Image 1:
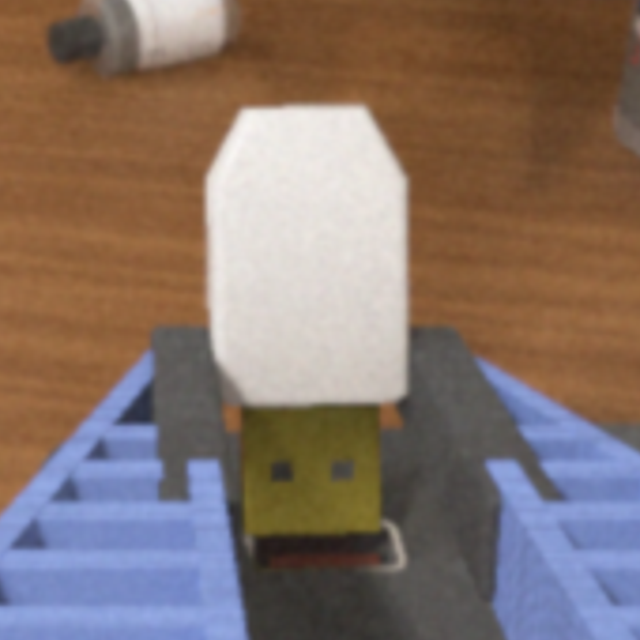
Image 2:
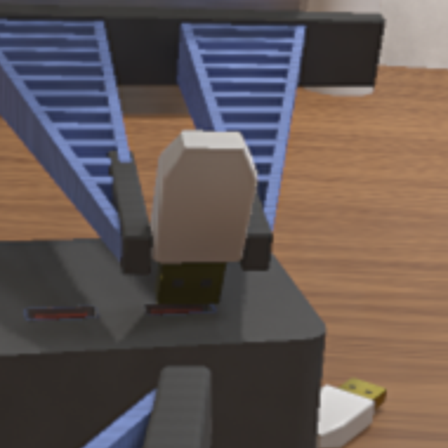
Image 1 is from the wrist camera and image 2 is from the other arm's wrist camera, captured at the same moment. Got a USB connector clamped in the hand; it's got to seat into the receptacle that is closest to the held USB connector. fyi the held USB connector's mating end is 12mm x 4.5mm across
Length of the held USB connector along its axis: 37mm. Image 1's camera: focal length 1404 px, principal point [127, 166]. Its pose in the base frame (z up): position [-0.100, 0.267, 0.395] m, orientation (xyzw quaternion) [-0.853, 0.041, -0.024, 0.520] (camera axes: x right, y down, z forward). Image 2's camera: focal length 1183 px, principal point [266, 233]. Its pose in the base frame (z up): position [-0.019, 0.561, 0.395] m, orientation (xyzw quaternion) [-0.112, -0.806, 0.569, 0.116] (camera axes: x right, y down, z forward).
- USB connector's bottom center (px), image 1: [309, 526]
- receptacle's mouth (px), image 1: [324, 546]
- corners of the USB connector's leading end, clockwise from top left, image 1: [240, 519], [373, 515], [382, 533], [243, 537]
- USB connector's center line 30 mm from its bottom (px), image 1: [304, 188]
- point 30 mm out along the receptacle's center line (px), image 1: [348, 257]
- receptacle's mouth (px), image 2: [178, 308]
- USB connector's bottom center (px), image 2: [186, 296]
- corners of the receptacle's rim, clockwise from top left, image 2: [143, 304], [208, 301], [214, 312], [147, 315]
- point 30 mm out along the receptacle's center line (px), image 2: [184, 155]
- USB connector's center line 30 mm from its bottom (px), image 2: [207, 171]
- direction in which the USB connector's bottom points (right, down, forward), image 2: [-0.16, 0.75, 0.64]
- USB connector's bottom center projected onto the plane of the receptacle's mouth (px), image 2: [186, 308]
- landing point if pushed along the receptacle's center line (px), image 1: [308, 546]
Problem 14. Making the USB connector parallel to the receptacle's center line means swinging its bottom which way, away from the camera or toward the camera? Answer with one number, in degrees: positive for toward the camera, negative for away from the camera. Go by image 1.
-21.3
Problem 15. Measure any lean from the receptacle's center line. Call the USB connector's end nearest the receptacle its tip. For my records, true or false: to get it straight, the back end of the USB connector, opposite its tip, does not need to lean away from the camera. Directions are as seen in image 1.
True
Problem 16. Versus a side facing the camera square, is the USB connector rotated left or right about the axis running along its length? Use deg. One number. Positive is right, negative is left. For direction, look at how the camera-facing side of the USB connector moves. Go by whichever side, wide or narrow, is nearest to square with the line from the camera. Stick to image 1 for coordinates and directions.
6.8
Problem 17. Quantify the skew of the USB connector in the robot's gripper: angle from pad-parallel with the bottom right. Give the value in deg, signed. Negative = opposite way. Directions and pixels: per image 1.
1.6
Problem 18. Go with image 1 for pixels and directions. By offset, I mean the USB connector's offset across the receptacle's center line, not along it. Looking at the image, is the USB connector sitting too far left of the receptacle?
Yes
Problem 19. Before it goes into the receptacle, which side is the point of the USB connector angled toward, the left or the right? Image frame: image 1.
It's angled toward the right.
